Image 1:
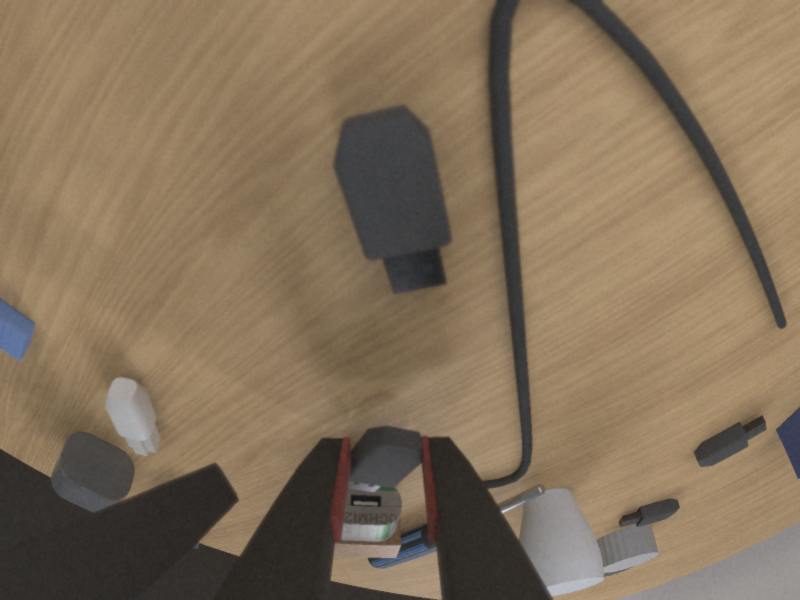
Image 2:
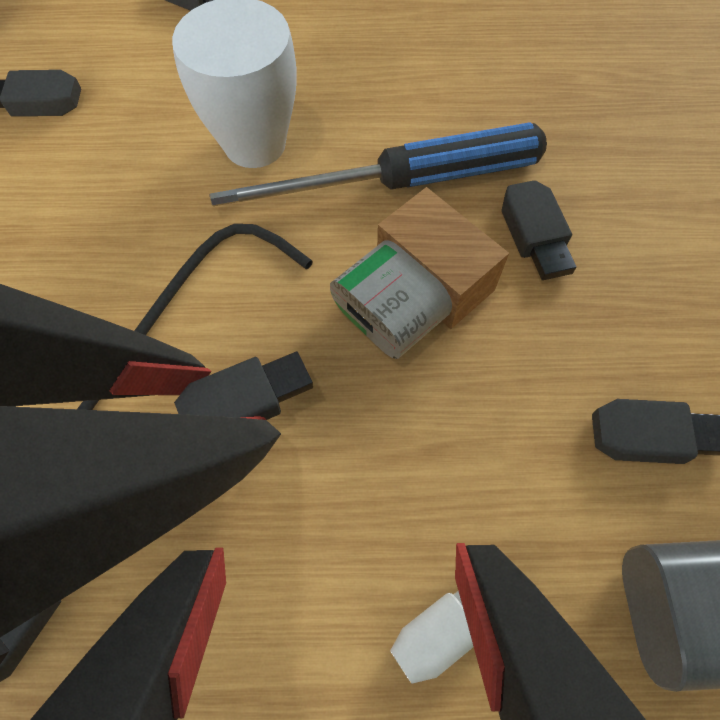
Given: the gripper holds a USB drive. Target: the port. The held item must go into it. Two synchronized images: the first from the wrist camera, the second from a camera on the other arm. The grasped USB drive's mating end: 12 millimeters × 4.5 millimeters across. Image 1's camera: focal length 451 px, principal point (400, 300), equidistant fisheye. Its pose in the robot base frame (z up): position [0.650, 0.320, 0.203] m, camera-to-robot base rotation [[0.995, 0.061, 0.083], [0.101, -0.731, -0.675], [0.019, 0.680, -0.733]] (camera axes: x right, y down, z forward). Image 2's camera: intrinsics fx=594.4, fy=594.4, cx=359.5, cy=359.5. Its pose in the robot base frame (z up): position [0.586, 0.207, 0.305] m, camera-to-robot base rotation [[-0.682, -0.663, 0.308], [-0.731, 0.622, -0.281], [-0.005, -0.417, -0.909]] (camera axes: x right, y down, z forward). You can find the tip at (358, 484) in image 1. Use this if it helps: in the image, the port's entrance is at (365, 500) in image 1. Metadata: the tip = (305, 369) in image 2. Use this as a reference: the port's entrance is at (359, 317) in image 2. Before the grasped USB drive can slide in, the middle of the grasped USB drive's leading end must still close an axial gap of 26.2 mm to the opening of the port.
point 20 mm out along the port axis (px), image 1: (367, 481)
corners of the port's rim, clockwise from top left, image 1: (350, 494), (381, 495), (381, 506), (350, 505)
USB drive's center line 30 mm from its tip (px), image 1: (390, 451)
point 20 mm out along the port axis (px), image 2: (314, 355)
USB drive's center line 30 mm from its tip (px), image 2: (213, 408)
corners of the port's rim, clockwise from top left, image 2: (346, 301), (373, 326), (372, 333), (347, 309)
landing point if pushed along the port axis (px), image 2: (367, 318)
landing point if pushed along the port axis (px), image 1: (357, 509)

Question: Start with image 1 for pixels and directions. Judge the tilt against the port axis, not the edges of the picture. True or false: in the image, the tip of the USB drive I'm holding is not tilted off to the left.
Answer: False

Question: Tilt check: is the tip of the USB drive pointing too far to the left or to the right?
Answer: left

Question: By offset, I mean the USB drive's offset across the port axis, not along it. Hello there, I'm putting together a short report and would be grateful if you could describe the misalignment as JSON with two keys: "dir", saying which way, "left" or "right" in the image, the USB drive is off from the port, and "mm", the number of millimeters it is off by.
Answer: {"dir": "left", "mm": 3.2}

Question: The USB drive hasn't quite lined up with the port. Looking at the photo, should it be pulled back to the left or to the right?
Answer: It should be pulled back to the right.

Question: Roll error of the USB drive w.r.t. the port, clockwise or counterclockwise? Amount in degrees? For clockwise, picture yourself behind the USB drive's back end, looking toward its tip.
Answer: 0°

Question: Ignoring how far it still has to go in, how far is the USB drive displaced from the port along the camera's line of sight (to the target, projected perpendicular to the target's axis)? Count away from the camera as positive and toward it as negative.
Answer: -4.3 mm
